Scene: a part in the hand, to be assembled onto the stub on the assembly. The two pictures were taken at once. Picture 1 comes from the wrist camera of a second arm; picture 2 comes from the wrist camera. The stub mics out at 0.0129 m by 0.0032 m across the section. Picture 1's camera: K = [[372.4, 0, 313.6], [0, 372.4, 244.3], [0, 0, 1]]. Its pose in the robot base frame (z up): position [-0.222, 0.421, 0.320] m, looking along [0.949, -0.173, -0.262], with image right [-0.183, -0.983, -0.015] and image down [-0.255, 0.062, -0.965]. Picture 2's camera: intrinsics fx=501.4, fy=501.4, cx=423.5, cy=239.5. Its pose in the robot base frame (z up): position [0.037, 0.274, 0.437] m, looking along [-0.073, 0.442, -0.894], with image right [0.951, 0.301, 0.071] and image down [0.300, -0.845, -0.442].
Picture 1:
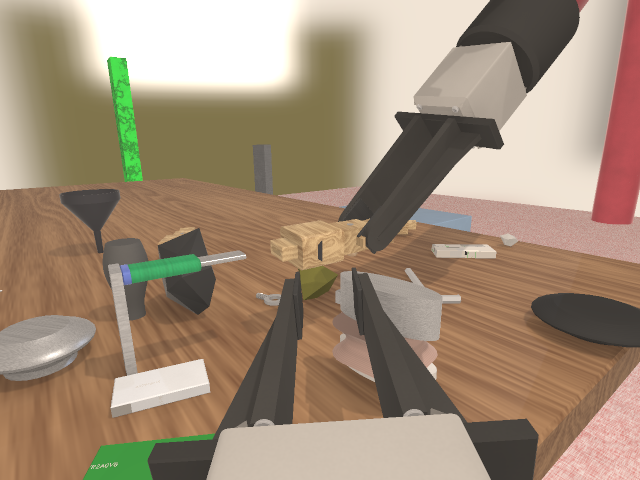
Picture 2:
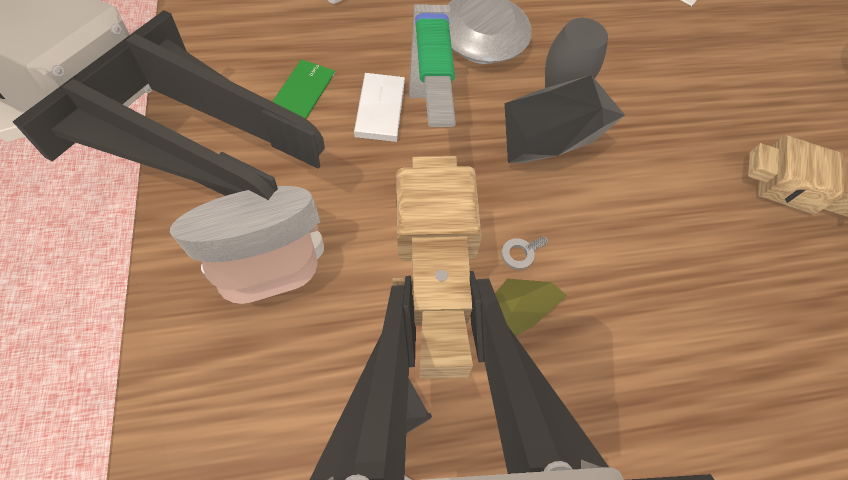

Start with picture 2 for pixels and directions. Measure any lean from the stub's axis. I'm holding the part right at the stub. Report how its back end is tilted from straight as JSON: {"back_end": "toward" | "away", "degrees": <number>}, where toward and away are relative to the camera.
{"back_end": "toward", "degrees": 2}
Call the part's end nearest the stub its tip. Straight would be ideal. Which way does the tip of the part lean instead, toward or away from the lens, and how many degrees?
Away from the lens, 2°
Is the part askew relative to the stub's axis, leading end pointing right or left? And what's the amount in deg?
right, 1°
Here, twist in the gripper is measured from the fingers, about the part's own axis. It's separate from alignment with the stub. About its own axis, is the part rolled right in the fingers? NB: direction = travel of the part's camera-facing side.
yes
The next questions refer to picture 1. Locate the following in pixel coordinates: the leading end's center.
[276, 250]
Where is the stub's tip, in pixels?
[242, 254]
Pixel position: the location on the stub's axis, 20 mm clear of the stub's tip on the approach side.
[270, 249]
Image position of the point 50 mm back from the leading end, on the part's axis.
[339, 238]
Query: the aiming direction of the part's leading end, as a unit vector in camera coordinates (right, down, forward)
[-0.87, 0.17, -0.47]
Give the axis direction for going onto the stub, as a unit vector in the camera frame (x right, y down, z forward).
[-0.85, 0.15, -0.50]
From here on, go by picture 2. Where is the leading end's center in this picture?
[434, 162]
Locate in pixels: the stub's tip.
[441, 124]
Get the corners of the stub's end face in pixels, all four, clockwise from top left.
[428, 122], [455, 122], [454, 126], [428, 126]
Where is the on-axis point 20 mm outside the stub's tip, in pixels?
[445, 159]
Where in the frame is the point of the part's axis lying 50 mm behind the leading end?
[439, 264]
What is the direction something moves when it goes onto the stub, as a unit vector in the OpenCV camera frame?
[-0.06, -0.90, 0.44]
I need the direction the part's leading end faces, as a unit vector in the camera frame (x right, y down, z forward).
[-0.03, -0.88, 0.47]
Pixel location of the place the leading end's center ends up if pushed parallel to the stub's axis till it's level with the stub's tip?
[430, 124]
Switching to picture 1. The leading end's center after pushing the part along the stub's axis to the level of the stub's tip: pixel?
[245, 256]
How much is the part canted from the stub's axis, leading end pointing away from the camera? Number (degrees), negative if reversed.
2
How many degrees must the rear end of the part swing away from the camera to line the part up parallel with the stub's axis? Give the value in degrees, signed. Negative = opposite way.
2
